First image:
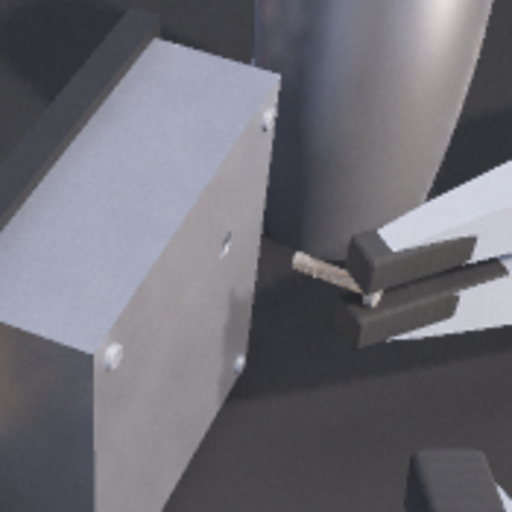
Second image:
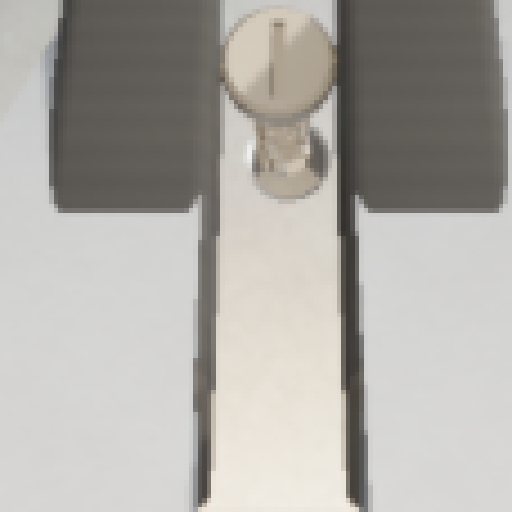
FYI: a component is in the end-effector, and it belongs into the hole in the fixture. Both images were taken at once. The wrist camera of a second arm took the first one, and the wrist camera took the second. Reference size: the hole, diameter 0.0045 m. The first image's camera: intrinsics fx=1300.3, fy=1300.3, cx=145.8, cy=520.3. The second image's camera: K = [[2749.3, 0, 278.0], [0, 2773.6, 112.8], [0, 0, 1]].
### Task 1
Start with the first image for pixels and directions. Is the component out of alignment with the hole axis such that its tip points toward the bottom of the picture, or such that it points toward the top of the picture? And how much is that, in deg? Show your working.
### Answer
Tip at [294, 259]
10 mm back along its center line: [346, 279]
If it were straight, that would be at [347, 276]
The difference has a component of 2.8 px toward the bottom of the picture
At about 5.8 px/mm, that's 2.8 / 5.8 = 0.5 mm
Its rear end leans asin(0.5 / 10) = 3° that way, so its tip points toward the top of the picture
Answer: 3° up
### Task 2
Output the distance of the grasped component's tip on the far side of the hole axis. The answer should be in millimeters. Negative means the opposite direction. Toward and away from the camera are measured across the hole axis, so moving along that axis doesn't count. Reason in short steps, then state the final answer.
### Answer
The first image: tip at [294, 259], hole at [225, 245]
The second image: tip at [284, 150], hole at [288, 159]
Let g be the gap along the axis, d the offset away from the first image's camera, and s the offset downward in the first image
s ≈ -1.4 mm
In the first image it looks 12.6 mm out along the axis: 0.97 g + 0.24 d = 12.6
In the second image it looks 0.5 mm out along the axis: 0.22 g - 0.72 d + 0.66 s = 0.5
Solving: g = 12.5 mm, d = 1.9 mm
Answer: +1.9
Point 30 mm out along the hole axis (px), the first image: [383, 297]
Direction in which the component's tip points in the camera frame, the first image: [-0.88, -0.40, 0.24]
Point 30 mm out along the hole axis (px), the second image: [290, 20]
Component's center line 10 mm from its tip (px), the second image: [280, 96]
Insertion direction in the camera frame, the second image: [0.00, 0.24, 0.97]
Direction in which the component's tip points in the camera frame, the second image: [0.02, 0.29, 0.96]
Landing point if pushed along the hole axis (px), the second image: [283, 199]
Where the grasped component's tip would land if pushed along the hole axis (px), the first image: [230, 238]
